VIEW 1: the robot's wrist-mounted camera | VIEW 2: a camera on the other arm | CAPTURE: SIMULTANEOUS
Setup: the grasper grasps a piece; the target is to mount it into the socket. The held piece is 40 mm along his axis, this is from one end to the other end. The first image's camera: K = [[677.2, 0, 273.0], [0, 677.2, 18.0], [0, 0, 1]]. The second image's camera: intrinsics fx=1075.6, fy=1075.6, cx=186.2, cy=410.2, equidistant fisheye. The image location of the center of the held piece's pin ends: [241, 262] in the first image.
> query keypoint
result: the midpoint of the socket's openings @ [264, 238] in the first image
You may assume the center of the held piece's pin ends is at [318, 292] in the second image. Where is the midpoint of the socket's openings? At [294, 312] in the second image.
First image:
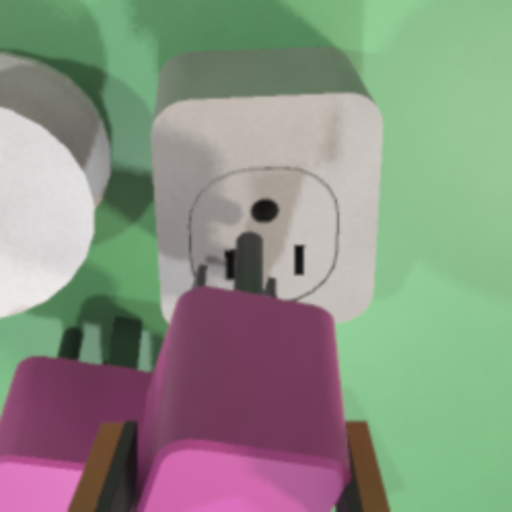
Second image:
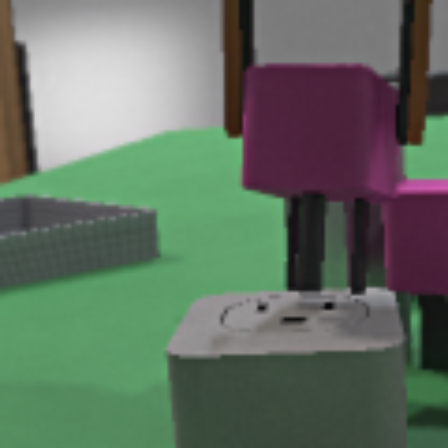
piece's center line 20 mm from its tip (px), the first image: [237, 368]
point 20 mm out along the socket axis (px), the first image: [277, 320]
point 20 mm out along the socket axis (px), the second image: [288, 205]
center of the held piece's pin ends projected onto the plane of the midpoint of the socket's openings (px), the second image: [319, 309]
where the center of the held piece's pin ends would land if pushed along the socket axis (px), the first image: [240, 251]

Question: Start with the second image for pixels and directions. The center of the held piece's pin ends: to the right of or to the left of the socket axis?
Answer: right

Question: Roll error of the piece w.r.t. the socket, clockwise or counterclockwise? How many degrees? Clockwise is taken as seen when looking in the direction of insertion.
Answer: 15 degrees clockwise

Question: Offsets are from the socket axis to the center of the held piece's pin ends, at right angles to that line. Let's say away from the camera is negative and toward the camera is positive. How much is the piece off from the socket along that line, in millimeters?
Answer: -2 mm

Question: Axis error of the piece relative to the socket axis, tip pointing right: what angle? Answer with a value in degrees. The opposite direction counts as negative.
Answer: -6

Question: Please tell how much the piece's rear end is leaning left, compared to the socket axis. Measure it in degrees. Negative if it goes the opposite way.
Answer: -6

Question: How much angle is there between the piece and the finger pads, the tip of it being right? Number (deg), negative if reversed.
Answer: 0

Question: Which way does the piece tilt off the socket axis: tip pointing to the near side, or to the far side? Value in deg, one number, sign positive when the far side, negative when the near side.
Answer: -11

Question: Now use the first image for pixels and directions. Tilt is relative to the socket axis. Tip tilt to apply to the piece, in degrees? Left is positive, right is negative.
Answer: +6°

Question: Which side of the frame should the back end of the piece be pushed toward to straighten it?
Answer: Right
